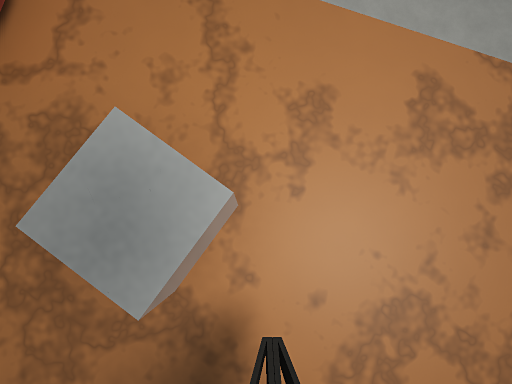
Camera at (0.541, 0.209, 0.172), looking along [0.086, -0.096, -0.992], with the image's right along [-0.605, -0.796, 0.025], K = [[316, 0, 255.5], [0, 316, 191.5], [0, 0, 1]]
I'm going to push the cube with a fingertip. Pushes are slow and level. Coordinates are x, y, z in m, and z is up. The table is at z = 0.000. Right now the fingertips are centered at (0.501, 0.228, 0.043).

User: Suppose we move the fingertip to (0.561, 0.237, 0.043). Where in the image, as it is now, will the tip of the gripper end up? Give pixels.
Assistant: (162, 234)

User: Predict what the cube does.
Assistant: It slides along with almost no turn.
